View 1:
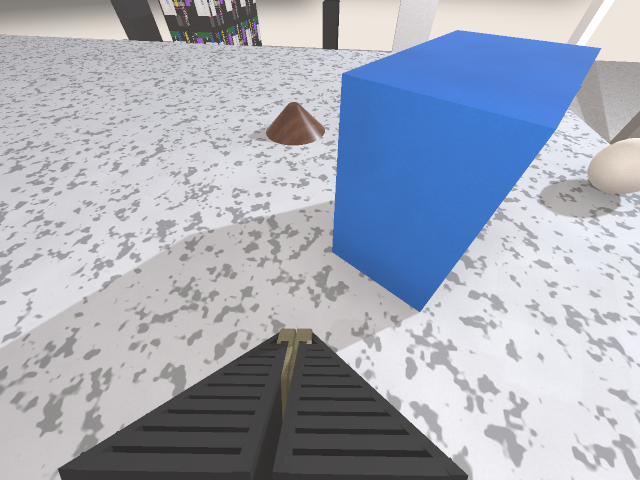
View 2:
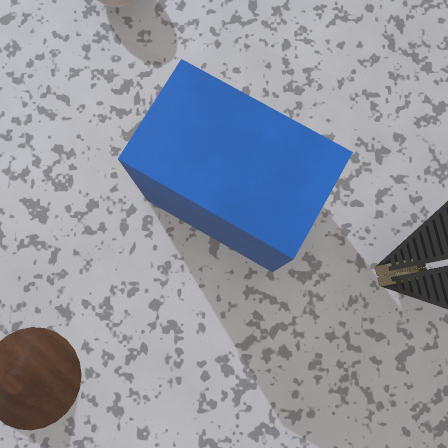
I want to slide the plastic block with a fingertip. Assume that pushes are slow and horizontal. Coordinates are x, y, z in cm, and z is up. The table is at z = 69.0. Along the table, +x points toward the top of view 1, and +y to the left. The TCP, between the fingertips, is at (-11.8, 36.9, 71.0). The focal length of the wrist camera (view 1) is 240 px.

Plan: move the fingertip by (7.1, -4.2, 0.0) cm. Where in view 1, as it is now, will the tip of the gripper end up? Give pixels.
(374, 223)

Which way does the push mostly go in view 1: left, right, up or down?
up

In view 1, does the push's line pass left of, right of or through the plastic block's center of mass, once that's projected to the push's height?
Left of it

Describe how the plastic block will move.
It slides, and turns clockwise by about 10° (seen from above).

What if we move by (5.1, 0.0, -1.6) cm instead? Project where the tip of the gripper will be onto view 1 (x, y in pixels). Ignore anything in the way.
(304, 266)

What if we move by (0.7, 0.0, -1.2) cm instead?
(299, 341)

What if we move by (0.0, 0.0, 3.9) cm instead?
(286, 307)

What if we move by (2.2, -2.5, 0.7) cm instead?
(355, 292)

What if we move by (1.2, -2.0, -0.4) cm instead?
(342, 324)
